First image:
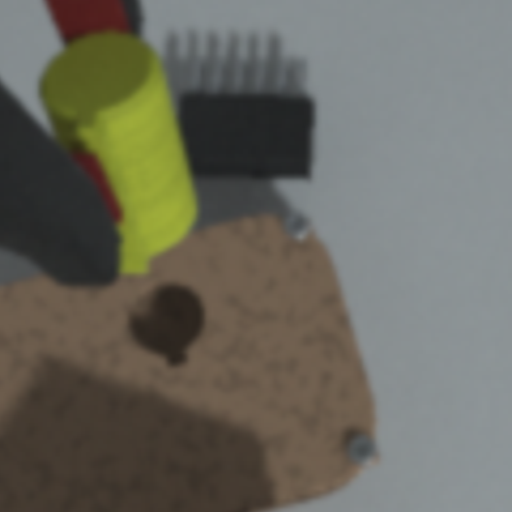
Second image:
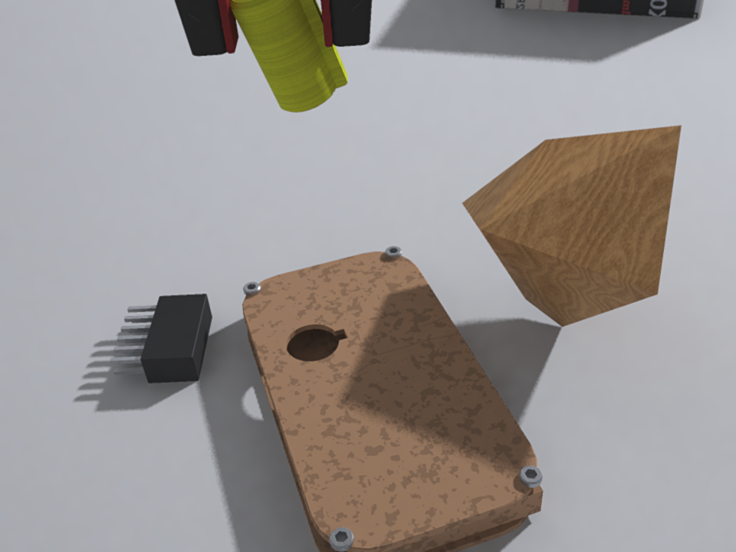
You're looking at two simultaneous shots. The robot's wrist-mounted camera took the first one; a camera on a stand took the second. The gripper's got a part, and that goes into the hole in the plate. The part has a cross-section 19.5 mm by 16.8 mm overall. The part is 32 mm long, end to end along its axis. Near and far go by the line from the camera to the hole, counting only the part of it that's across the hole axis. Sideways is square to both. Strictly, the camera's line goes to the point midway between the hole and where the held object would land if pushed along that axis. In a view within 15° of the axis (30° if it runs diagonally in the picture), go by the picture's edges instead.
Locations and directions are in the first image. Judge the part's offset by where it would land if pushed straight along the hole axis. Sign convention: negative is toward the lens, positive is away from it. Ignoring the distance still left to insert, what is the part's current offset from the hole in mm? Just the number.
-10.3
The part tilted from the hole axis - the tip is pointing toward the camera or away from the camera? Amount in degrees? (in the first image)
toward, 16°
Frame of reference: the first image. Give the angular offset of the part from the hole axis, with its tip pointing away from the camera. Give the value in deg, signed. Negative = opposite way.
-16
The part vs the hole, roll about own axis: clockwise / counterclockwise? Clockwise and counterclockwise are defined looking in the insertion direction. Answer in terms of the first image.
clockwise
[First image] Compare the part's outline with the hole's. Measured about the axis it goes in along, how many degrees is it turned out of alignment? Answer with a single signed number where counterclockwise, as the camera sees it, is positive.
-17 degrees
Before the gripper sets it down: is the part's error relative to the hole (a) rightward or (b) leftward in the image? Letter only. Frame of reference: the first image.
a
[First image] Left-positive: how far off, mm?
-3.8 mm
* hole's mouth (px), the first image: (166, 317)
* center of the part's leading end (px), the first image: (142, 216)
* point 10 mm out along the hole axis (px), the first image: (159, 304)
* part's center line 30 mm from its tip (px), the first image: (100, 79)
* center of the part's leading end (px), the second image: (309, 95)
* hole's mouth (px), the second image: (312, 342)
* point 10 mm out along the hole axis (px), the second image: (309, 319)
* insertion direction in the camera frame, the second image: [0.06, 0.77, 0.63]
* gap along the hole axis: 81.8 mm
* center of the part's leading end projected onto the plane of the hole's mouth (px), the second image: (335, 323)
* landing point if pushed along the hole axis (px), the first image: (201, 351)
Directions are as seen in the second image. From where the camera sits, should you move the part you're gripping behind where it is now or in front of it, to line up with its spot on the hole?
In front
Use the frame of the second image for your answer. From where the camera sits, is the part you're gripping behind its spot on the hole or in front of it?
Behind
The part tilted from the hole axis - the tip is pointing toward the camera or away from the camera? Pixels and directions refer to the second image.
away
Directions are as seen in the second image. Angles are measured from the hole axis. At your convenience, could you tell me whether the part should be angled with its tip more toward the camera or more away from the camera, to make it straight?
Toward
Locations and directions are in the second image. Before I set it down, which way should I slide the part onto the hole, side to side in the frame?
Left
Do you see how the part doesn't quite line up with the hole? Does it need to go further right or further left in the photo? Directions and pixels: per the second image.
It needs to go further left.
